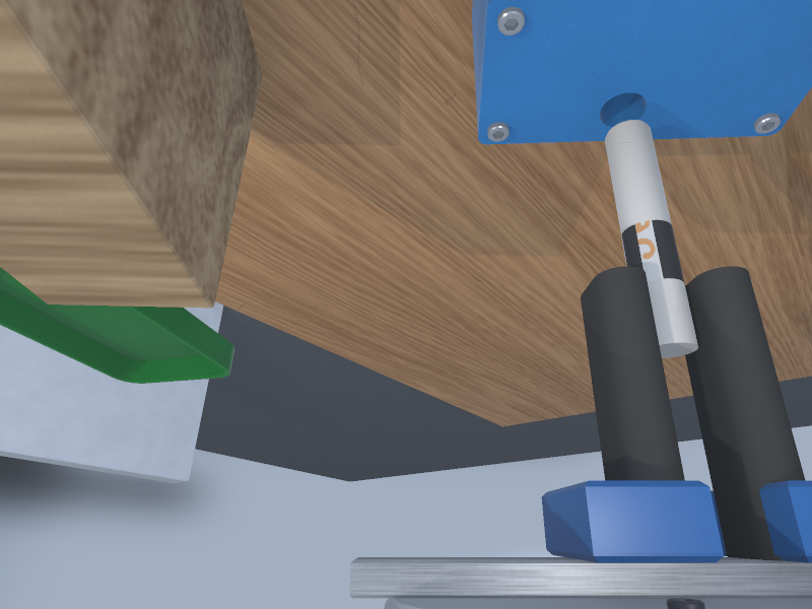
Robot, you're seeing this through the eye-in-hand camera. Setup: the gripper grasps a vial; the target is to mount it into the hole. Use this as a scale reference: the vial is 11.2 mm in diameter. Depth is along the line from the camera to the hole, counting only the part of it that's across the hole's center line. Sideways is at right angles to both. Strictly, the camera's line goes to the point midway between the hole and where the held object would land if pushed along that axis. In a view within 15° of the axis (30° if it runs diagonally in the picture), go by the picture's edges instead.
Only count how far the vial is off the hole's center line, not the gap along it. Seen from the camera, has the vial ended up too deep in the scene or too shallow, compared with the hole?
Too shallow
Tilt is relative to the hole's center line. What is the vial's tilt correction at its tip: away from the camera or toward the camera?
The tip needs 5° away from the camera.
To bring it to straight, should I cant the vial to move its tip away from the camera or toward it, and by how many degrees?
Tip away from the camera, 5°
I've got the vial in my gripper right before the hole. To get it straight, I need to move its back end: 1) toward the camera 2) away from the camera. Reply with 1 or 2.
1
